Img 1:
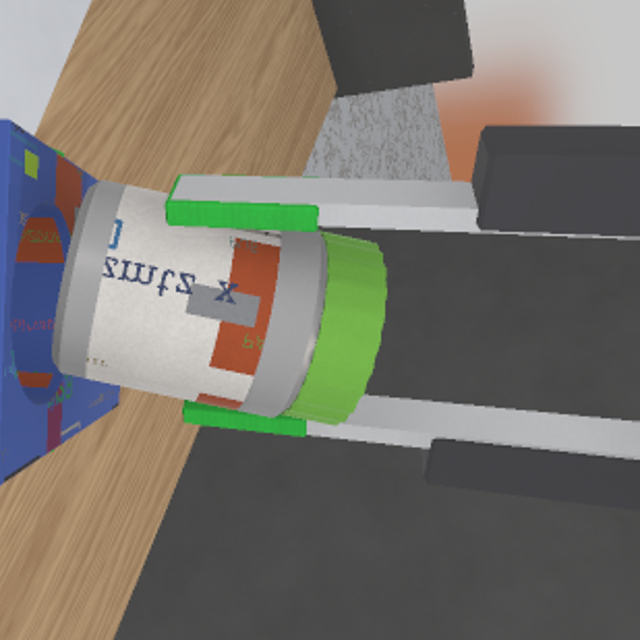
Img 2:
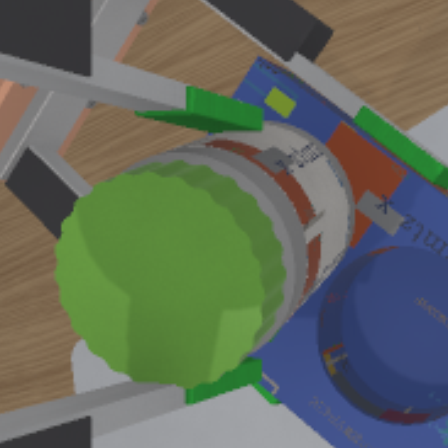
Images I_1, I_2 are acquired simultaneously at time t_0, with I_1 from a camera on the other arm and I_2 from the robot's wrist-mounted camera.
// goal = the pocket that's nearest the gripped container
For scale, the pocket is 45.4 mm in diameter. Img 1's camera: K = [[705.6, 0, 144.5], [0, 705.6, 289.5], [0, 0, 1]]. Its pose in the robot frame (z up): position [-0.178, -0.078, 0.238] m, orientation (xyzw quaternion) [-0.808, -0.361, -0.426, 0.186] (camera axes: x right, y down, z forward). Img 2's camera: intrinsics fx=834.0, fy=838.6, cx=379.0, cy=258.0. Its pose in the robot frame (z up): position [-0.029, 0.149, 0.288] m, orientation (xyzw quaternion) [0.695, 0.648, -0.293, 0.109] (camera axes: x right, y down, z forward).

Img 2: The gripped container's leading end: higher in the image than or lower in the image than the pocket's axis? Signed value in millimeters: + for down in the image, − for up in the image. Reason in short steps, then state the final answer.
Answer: Leading end at [273, 207], pocket at [260, 222]
Gap along the axis ≈ 5.1 mm
Pushed straight in, it lands at [280, 207]
Its miss has a component of 15.7 px up in the image
Scale that way ≈ 3.83 px/mm
Offset = 15.7 / 3.83 = 4.1 mm
So: -4.1
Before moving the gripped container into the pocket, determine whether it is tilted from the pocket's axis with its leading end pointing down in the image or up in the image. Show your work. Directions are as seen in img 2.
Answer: Leading end at [273, 207]
50 mm back along its center line: [189, 263]
If it were straight, that would be at [176, 201]
The difference has a component of 61.6 px down in the image
At about 5.05 px/mm, that's 61.6 / 5.05 = 12.2 mm
Its tail end leans asin(12.2 / 50) = 14° that way, so its leading end points up in the image
So: up
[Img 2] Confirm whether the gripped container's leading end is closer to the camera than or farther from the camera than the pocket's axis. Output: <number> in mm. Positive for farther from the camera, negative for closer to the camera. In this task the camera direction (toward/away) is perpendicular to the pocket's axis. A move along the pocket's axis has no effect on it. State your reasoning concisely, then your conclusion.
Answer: Img 2: leading end at [273, 207], pocket at [260, 222]
Img 1: leading end at [73, 274], pocket at [47, 303]
Let g be the gap along the axis, d the offset away from img 2's camera, and s the offset downward in img 2
s ≈ -4.1 mm
In img 2 it looks -3.3 mm out along the axis: 0.4 g + 0.92 d + 0.02 s = -3.3
In img 1 it looks 5.5 mm out along the axis: 0.95 g - 0.25 d + 0.18 s = 5.5
Solving: g = 5.1 mm, d = -5.7 mm
So: -5.7
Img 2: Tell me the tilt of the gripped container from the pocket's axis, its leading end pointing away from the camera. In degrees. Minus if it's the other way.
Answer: 3
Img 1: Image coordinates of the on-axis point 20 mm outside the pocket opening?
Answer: [135, 306]
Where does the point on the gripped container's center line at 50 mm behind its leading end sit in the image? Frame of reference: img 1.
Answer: [290, 320]
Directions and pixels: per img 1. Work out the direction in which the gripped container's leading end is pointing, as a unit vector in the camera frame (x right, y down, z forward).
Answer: [-0.98, -0.21, 0.00]
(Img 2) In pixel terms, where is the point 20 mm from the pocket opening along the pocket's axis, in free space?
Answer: [226, 222]
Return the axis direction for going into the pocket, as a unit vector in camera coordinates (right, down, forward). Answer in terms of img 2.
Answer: [0.26, -0.04, 0.96]
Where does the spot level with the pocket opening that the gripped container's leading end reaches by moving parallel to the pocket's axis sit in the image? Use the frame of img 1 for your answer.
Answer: [52, 274]
